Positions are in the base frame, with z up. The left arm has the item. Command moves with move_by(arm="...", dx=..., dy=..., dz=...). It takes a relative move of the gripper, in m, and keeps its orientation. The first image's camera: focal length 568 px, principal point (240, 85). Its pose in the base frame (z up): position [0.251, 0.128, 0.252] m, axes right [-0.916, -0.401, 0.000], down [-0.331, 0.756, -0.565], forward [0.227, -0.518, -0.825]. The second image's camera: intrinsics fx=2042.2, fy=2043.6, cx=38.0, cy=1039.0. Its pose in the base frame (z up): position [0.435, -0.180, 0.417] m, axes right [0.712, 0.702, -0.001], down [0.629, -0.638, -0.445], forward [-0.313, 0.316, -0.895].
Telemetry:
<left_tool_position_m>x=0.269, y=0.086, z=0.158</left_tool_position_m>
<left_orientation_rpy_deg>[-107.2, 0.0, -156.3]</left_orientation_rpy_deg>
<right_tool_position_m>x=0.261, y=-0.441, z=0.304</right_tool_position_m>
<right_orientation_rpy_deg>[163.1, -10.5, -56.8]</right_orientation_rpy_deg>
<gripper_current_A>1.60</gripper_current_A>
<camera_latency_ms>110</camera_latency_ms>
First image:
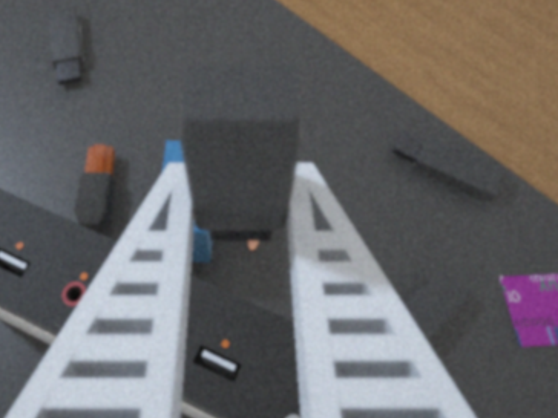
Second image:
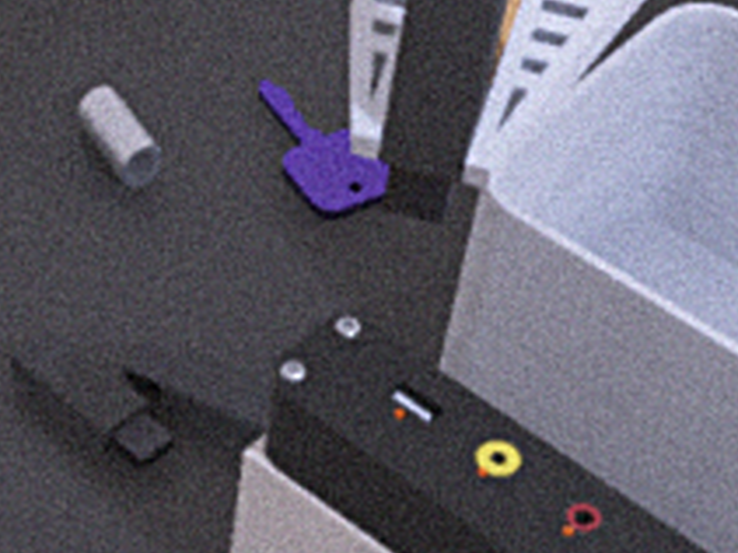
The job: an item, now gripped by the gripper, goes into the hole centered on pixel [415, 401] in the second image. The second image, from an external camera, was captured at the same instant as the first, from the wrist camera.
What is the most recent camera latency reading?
110 ms
